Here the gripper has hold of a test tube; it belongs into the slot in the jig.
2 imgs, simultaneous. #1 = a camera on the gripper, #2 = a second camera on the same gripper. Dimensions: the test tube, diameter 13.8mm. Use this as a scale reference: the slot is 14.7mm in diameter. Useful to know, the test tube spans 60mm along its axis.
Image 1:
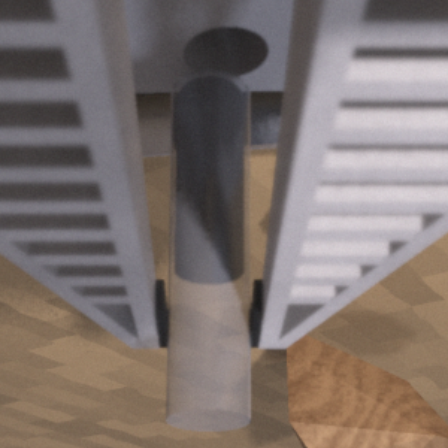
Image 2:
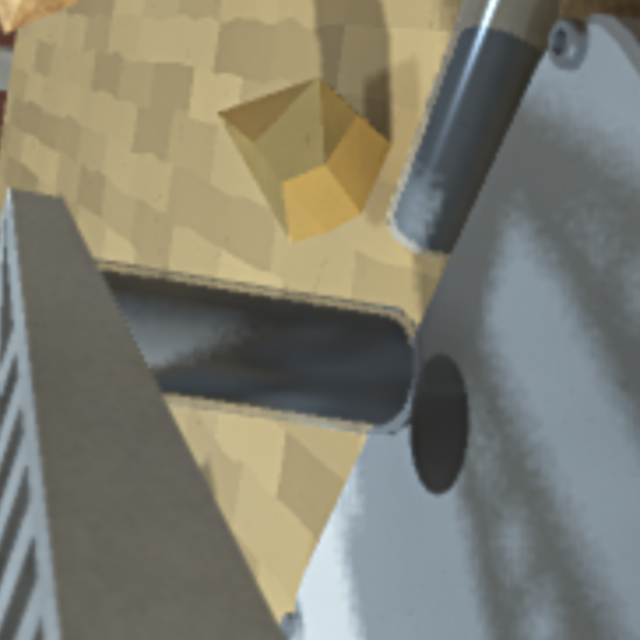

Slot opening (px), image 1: x=225, y=53
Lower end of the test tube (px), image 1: x=210, y=90
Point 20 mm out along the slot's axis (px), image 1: x=230, y=161
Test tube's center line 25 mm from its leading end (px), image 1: x=209, y=223
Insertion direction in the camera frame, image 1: [-0.04, -0.98, 0.18]
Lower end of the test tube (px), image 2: x=397, y=372
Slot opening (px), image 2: x=438, y=423
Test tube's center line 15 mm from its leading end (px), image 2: x=265, y=351
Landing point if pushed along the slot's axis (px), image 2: x=435, y=377
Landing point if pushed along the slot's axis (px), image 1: x=209, y=68

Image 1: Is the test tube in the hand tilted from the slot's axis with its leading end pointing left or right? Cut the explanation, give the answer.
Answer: Right

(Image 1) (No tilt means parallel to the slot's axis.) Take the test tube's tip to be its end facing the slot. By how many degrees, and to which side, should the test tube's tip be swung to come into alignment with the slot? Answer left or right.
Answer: 3 degrees, left

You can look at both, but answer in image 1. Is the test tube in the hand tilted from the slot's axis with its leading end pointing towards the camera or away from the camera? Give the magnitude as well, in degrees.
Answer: 1° away

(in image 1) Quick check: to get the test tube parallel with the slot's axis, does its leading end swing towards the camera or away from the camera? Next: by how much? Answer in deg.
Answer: 1° towards

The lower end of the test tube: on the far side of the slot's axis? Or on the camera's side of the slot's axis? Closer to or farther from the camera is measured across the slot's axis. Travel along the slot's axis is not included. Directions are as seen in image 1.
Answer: Far side

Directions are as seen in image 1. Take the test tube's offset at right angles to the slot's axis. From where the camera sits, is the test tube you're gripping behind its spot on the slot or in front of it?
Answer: Behind
